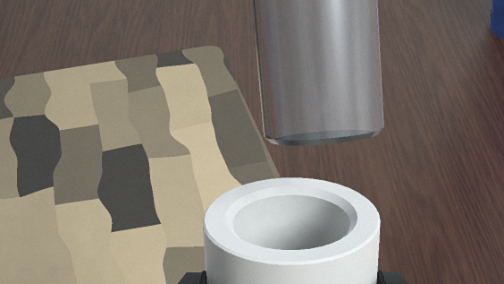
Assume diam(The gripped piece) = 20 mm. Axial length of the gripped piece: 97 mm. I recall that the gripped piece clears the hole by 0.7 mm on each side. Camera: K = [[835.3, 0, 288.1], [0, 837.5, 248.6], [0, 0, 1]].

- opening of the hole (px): (291, 215)
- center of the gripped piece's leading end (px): (324, 137)
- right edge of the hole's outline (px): (350, 216)
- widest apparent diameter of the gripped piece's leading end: 108 px
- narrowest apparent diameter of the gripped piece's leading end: 13 px
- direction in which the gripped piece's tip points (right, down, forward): [0.08, 0.97, 0.25]
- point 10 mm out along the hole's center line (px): (291, 165)
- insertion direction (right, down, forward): [0.01, 0.86, 0.52]
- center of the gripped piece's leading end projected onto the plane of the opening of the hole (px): (322, 224)
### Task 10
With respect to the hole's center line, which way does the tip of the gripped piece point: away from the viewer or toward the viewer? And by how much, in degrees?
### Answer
toward, 17°
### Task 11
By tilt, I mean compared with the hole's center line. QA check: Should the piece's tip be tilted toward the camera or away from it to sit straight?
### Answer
The tip should be tilted 17° away from the camera.
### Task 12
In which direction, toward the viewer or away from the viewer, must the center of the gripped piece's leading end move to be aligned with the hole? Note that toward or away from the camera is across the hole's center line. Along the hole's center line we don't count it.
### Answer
away
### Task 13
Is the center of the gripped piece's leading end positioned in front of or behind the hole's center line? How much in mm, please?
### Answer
in front, 3 mm
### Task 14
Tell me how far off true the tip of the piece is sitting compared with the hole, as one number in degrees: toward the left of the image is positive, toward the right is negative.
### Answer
-5°
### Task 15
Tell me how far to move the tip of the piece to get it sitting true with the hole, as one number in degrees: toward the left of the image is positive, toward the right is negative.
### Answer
5°
